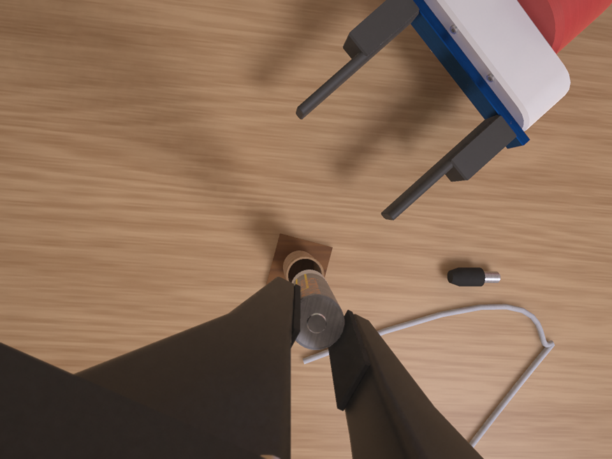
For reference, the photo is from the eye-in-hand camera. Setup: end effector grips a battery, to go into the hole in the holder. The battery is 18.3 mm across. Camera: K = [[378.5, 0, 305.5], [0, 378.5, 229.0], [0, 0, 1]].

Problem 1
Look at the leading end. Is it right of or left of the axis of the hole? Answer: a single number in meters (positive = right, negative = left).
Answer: -0.0011

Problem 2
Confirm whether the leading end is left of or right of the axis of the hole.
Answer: Left

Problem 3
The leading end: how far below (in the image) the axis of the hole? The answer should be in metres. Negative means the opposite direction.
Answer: 0.0013

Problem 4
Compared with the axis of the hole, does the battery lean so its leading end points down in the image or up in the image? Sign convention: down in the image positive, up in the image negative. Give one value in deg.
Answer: 0.1

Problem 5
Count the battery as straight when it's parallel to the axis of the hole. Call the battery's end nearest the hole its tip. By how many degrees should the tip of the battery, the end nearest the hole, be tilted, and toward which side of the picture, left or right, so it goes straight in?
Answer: 3.8° to the left

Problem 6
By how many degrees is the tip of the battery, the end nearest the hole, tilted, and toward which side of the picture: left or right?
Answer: 3.8° to the right
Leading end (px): (309, 288)
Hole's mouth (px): (305, 275)
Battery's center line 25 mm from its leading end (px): (311, 298)
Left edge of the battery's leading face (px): (290, 288)
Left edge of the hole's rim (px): (288, 275)
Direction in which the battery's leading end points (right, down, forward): [-0.03, -0.02, 1.00]
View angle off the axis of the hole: 9.7 degrees
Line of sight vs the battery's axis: 10.0 degrees

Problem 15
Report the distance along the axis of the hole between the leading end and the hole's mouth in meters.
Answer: Can't tell exactly from nearly end-on: roughly 0.0200 to 0.0430 m. A side view would help.
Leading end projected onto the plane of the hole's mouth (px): (303, 277)
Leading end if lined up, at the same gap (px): (311, 285)
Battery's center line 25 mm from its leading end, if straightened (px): (315, 298)
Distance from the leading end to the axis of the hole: 0.0017 m
